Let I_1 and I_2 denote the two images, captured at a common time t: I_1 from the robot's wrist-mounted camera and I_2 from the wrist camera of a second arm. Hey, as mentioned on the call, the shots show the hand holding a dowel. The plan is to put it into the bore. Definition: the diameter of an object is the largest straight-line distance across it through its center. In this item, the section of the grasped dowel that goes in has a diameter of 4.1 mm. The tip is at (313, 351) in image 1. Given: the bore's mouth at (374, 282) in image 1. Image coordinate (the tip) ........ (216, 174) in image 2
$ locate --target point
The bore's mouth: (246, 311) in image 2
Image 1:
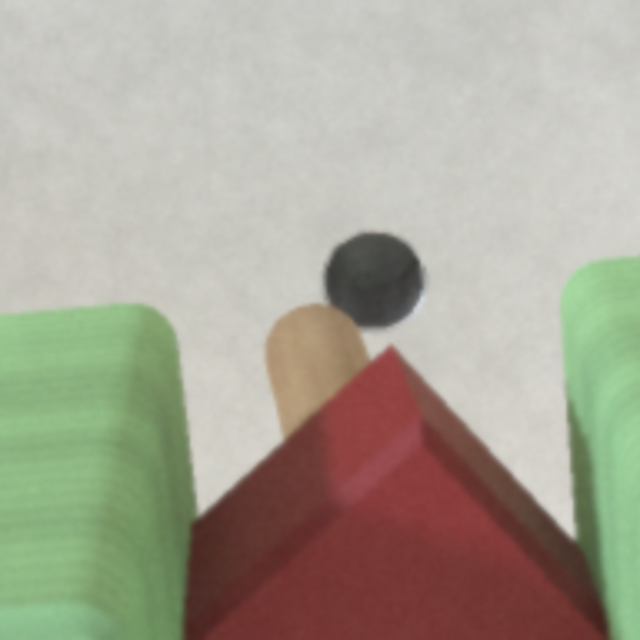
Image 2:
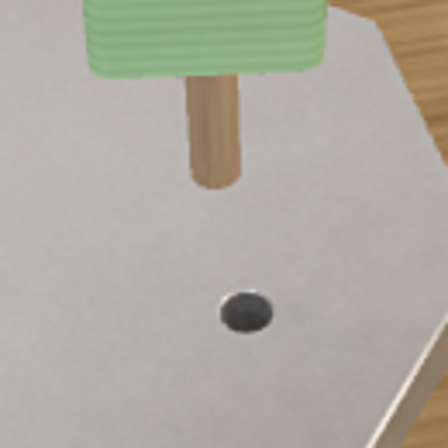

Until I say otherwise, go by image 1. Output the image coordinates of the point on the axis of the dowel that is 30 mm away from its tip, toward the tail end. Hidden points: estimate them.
(386, 584)
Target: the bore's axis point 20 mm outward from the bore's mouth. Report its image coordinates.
(390, 396)
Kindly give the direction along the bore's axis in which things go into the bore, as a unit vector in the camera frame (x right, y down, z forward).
[-0.04, -0.36, 0.93]
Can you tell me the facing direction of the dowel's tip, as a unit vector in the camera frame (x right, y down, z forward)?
[-0.10, -0.34, 0.94]
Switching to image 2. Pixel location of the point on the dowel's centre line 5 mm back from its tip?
(213, 125)
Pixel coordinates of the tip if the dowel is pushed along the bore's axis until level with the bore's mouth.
(220, 338)
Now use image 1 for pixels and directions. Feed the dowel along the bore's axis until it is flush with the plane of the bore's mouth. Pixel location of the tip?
(308, 237)
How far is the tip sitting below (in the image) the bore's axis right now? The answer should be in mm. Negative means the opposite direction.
-2.2
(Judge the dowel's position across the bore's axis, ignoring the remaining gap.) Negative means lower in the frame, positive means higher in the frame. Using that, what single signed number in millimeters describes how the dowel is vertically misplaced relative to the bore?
+2.2 mm
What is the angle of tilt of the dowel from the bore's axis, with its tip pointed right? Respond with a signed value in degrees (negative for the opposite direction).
-4
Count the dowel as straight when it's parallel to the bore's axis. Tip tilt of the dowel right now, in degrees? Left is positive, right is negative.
+4°
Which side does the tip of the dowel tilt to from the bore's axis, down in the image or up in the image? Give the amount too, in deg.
down, 1 deg
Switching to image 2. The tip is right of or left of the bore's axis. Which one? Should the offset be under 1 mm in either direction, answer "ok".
left
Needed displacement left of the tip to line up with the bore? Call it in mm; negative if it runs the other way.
-2.4
